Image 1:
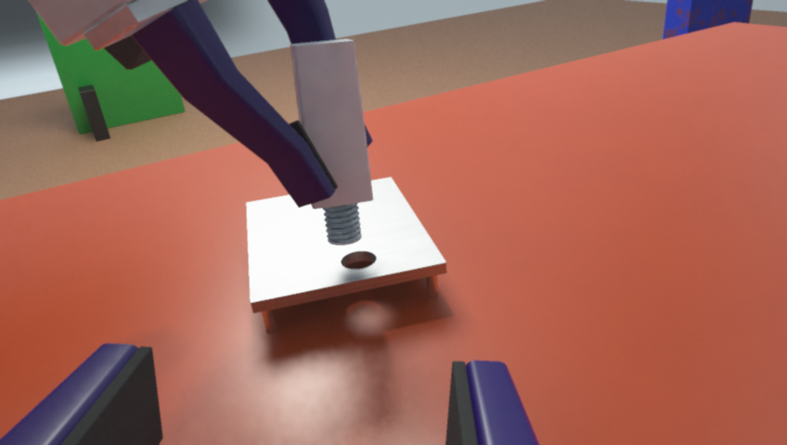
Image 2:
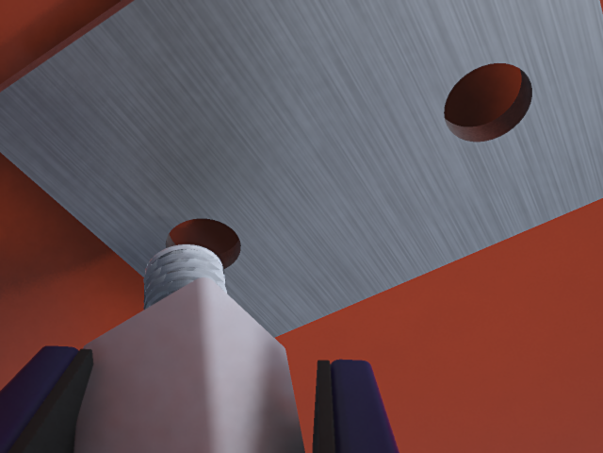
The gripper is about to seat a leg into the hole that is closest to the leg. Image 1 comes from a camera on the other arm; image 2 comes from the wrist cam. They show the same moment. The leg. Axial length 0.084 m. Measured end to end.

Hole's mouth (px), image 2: x=203, y=246
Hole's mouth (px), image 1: x=358, y=259
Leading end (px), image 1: x=344, y=239
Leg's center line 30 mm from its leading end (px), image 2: x=192, y=400
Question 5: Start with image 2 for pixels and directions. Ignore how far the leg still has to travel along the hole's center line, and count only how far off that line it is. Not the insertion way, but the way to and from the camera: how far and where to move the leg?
4 mm farther from the camera
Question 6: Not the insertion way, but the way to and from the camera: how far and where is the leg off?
4 mm too close to the camera
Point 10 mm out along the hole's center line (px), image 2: x=200, y=279
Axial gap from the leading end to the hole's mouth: 12 mm
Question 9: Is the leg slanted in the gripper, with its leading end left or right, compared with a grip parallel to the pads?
Left
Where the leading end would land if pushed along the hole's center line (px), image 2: x=188, y=233
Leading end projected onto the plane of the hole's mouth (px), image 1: x=347, y=262
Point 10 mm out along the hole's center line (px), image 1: x=356, y=240
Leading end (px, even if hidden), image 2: x=184, y=272
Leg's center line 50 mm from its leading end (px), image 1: x=331, y=127
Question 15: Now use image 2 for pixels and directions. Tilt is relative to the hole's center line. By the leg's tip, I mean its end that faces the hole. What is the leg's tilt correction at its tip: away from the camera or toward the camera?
The tip needs 3.1° toward the camera.
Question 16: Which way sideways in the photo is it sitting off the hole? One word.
left
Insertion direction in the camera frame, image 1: [0.09, 0.89, 0.46]
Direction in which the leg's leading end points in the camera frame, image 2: [-0.19, -0.62, 0.76]
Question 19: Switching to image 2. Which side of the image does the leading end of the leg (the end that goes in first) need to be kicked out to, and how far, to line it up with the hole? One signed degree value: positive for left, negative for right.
-6.6°
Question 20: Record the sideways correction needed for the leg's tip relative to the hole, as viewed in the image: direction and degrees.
Right, 6.6°
